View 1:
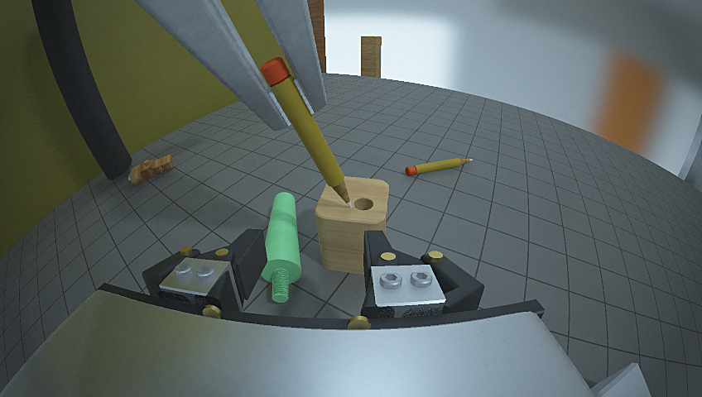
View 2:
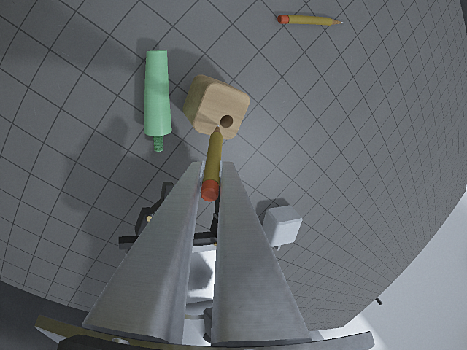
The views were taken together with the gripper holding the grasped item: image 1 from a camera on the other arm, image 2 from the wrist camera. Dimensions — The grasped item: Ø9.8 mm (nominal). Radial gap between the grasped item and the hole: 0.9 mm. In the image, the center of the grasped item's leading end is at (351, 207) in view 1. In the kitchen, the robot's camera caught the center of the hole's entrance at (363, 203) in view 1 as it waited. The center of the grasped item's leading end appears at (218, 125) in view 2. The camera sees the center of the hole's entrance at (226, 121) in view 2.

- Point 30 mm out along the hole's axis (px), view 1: (364, 159)
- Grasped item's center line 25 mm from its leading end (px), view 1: (334, 177)
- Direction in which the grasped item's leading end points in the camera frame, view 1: [0.35, 0.64, 0.68]
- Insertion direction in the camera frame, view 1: [0.02, 0.79, 0.61]
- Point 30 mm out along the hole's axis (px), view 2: (240, 134)
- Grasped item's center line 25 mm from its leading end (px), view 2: (216, 138)
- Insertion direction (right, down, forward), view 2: [-0.36, -0.49, 0.79]
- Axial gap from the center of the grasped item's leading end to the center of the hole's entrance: 0 mm
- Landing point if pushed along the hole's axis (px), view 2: (217, 124)
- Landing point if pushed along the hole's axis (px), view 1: (351, 207)

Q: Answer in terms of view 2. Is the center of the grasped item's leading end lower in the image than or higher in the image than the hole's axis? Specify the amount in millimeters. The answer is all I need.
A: Lower, 2 mm

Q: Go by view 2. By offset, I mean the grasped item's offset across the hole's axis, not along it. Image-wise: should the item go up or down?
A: Up

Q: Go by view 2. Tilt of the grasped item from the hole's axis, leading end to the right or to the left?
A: Right

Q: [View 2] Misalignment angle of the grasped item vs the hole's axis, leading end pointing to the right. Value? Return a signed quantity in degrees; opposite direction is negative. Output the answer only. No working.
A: 21.1

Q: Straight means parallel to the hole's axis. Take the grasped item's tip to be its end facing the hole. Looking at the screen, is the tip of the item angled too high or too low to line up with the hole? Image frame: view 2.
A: Too high

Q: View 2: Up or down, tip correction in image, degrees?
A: Down 4.0°

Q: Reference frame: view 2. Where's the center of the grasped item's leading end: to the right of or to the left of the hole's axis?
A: Left

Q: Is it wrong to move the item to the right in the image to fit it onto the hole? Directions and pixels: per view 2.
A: No
